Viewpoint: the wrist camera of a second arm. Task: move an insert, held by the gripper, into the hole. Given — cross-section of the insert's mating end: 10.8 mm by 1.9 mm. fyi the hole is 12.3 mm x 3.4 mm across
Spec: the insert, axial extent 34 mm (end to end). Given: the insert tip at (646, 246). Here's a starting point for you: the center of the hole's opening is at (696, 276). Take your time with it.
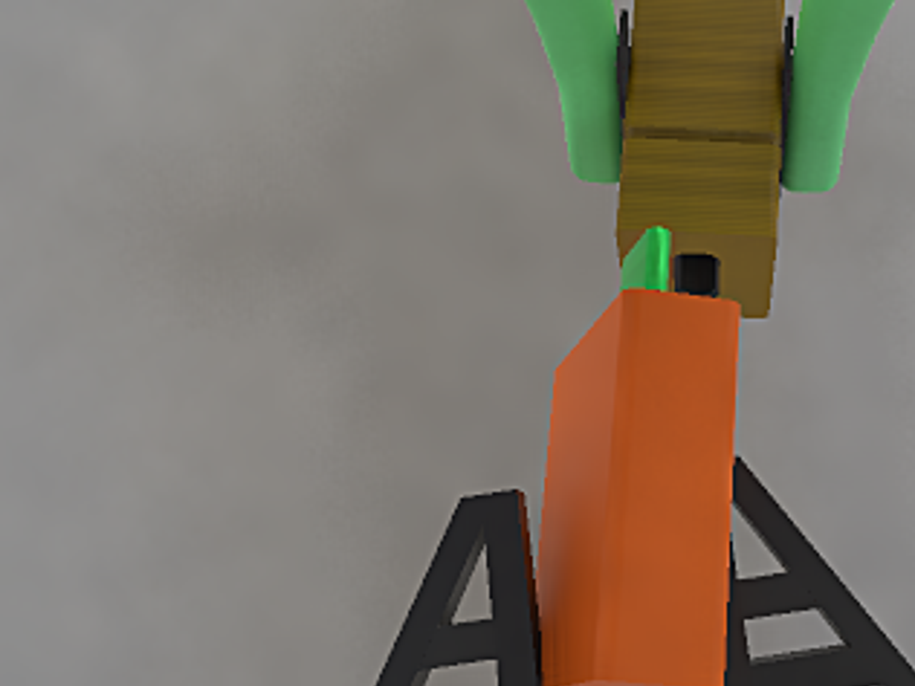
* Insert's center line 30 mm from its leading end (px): (619, 632)
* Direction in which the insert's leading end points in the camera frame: [0.06, -0.90, 0.43]
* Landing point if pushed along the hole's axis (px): (649, 194)
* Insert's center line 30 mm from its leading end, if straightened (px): (618, 630)
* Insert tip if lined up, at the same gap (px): (694, 324)
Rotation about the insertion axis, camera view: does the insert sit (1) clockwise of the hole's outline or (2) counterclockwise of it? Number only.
1
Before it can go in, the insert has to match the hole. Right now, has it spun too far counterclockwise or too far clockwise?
clockwise
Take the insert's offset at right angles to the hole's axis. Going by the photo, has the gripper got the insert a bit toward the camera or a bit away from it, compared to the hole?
A bit toward the camera, 19.9 mm.
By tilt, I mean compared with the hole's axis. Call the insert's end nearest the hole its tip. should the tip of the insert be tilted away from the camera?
yes
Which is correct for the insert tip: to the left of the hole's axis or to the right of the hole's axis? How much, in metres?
Left, 0.0047 m
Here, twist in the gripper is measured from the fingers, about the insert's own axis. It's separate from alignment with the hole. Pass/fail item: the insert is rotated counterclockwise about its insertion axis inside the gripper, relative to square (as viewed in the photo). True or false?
False
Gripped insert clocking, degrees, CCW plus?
-16°
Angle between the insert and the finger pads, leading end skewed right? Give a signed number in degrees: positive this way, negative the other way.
12
